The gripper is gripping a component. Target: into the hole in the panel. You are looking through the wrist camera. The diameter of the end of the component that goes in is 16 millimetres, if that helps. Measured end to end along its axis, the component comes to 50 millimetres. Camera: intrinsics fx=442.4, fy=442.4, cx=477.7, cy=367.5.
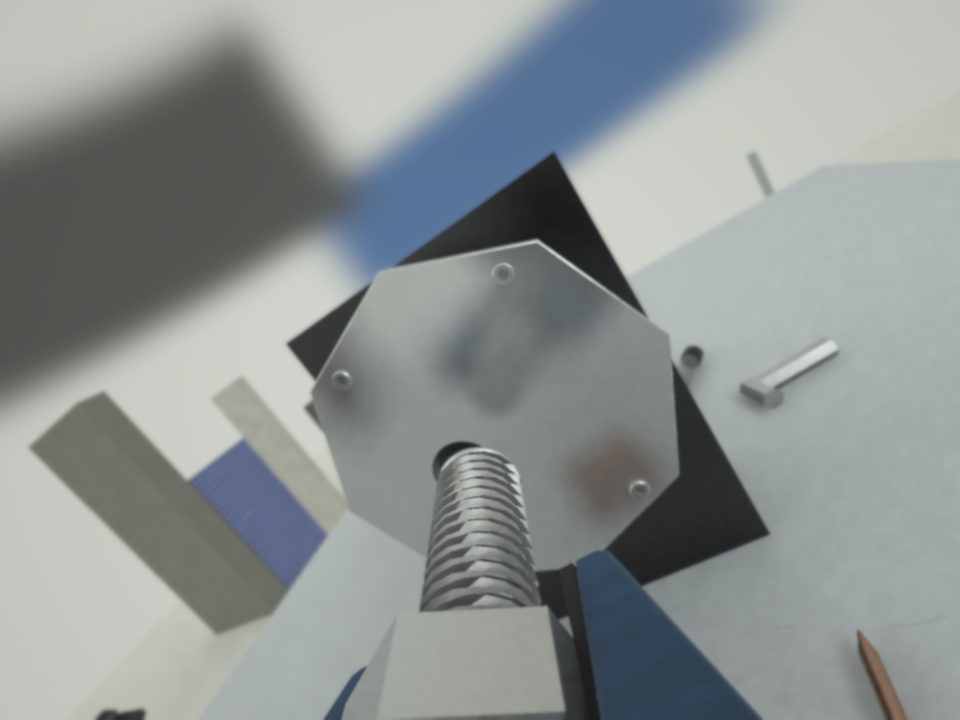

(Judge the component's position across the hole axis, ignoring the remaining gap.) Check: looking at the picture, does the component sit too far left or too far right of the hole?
Too far right
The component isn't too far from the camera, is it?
No, it isn't.
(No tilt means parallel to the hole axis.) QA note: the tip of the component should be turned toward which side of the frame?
Right
